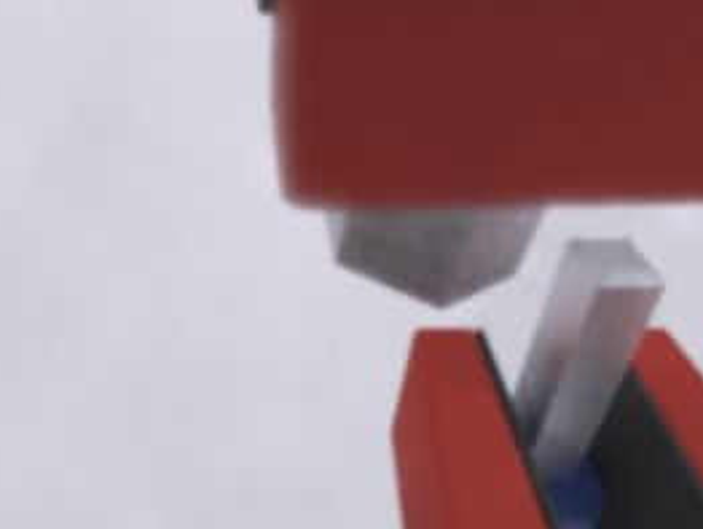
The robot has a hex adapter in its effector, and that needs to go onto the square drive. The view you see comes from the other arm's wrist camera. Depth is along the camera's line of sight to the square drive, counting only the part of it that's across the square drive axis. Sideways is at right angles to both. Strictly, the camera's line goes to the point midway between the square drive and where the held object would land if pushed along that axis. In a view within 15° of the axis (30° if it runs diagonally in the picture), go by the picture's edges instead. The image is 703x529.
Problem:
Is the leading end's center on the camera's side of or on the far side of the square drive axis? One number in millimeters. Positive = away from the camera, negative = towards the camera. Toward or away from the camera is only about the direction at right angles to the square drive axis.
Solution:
-18.9
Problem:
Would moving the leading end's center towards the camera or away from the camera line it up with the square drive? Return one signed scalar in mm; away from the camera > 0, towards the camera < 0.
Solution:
18.9
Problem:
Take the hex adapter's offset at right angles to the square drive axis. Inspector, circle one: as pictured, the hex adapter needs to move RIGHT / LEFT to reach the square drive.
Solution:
Right
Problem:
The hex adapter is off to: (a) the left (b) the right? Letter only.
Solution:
a
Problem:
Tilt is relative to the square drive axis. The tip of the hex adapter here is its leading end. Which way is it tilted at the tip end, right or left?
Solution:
left
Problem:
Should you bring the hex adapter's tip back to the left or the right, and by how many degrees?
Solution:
The right, 6°
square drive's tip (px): [617, 254]
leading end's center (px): [411, 237]
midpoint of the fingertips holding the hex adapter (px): [452, 53]
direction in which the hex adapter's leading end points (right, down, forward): [-0.11, 0.84, 0.53]
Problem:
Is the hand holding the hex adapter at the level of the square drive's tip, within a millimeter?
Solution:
no
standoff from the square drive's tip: 9.4 mm
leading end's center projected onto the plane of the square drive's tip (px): [394, 329]
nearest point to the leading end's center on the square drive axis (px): [652, 168]
